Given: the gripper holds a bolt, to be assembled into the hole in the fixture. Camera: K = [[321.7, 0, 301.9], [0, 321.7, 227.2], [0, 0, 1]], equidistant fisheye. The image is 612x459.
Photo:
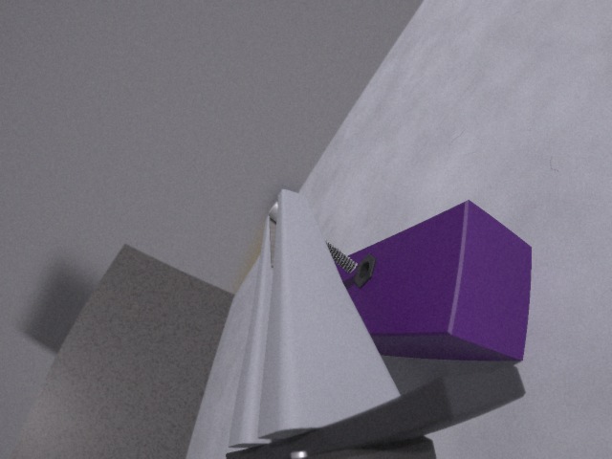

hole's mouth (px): (363, 270)
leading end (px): (353, 268)
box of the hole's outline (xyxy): [358, 262, 368, 278]
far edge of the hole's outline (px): (360, 268)
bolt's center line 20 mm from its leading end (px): (317, 240)
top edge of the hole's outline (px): (367, 262)
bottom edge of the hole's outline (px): (360, 278)
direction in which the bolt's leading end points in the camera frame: [0.79, 0.61, -0.04]
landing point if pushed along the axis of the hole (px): (360, 271)
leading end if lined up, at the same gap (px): (356, 267)
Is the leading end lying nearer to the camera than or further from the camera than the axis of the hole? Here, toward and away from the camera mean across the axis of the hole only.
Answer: further
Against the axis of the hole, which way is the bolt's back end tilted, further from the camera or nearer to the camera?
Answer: further
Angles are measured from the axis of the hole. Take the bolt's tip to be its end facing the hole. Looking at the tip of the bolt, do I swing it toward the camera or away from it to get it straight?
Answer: Away
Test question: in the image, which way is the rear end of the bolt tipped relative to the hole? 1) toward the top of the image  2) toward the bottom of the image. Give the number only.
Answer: 1
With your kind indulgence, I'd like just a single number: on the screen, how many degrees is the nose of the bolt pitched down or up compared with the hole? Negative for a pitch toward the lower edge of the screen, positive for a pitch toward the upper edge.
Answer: -13°
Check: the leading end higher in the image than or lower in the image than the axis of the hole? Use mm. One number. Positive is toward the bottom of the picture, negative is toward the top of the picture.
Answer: 1.3
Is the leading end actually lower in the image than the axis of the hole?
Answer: yes
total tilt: 19°
